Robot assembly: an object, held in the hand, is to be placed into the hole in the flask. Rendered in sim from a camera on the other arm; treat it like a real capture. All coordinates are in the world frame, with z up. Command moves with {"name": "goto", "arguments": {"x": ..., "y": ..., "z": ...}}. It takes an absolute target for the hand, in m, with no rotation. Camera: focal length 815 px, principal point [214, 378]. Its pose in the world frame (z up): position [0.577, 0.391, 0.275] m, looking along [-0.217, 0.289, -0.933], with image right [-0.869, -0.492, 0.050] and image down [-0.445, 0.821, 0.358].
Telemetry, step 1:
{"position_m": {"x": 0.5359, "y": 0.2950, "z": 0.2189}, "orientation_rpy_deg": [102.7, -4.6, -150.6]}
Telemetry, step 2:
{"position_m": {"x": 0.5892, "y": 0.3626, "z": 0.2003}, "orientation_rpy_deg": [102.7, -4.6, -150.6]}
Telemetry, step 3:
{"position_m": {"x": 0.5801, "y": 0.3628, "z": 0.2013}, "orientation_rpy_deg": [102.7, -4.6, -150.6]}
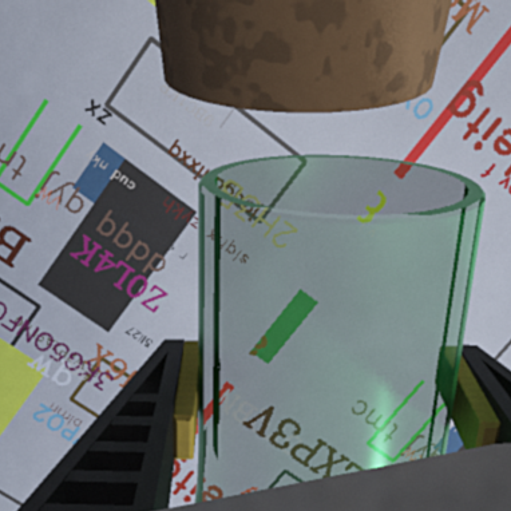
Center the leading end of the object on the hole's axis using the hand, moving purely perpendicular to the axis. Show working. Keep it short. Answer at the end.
Now at {"x": 0.5801, "y": 0.3628, "z": 0.2013}
Move by {"x": -0.0059, "y": -0.0048, "z": -0.0134}
x: 0.5801 - 0.0059 = 0.5742
y: 0.3628 - 0.0048 = 0.3580
z: 0.2013 - 0.0134 = 0.1879
=> {"name": "goto", "arguments": {"x": 0.5742, "y": 0.3580, "z": 0.1879}}

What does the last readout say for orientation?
[102.7, -4.6, -150.6]

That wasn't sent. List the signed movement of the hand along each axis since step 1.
{"x": 0.0442, "y": 0.0678, "z": -0.0176}
